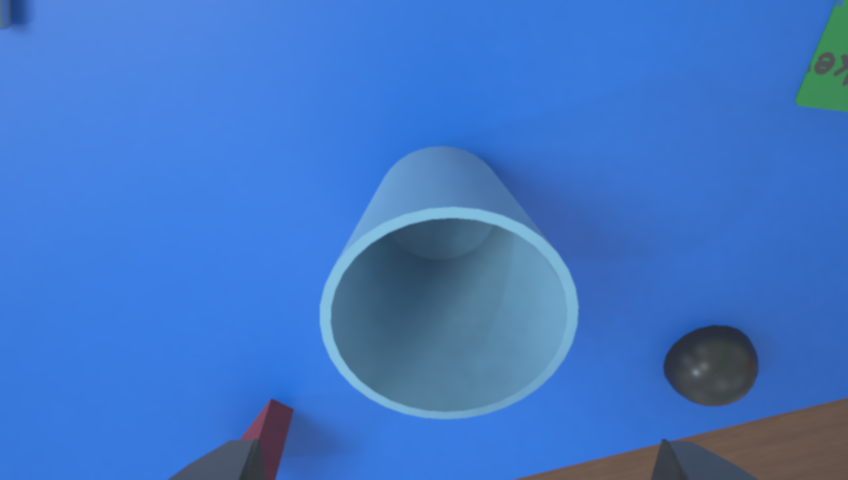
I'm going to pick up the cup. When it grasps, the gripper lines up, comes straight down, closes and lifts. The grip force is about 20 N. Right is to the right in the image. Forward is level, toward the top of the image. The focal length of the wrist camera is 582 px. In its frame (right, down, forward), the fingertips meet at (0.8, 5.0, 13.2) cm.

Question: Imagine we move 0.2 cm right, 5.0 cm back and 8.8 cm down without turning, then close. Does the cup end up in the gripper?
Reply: No

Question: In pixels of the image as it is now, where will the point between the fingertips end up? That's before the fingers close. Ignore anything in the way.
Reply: (447, 371)
